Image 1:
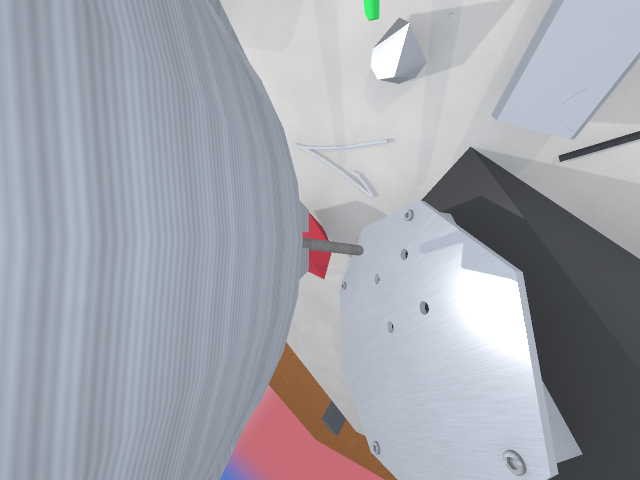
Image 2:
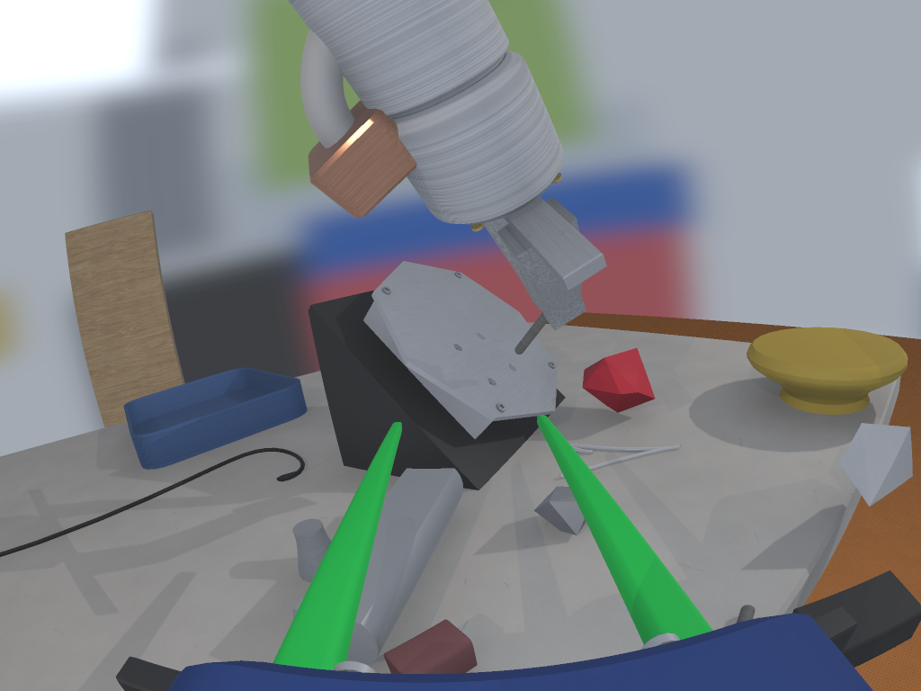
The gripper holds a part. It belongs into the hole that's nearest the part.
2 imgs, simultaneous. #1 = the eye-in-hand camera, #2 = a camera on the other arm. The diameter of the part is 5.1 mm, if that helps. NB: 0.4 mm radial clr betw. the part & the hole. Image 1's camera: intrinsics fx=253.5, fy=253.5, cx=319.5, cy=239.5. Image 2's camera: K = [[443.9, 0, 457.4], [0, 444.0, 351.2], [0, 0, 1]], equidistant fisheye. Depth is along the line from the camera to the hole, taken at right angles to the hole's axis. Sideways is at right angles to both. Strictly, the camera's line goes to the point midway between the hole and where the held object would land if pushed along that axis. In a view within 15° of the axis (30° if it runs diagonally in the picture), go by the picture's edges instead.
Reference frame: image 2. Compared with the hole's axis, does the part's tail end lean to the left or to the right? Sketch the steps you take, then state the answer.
Leading end at [517, 353]
20 mm back along its center line: [536, 327]
If it were straight, that would be at [538, 327]
The difference has a component of 1.6 px to the left
At about 1.9 px/mm, that's 1.6 / 1.9 = 0.8 mm
Its tail end leans asin(0.8 / 20) = 2° that way, so its leading end points to the right
So: left

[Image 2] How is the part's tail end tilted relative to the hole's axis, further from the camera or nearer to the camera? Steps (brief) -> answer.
If it were straight, the part would be seen about 63° from end-on
It's seen about 57° from end-on
Its tail end leans 63 - 57 = 6° nearer to the camera, so its leading end points further from the camera
So: nearer
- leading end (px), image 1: [362, 250]
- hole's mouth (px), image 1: [403, 254]
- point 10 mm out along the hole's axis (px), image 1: [387, 253]
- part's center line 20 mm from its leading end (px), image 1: [326, 246]
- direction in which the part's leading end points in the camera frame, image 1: [0.89, 0.12, 0.44]
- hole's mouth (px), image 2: [492, 381]
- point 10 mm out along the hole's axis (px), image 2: [502, 370]
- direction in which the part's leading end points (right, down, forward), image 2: [-0.44, 0.66, 0.61]
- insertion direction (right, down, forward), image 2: [-0.52, 0.67, 0.53]
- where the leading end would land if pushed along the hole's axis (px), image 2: [492, 381]
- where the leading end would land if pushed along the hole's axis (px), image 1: [404, 254]
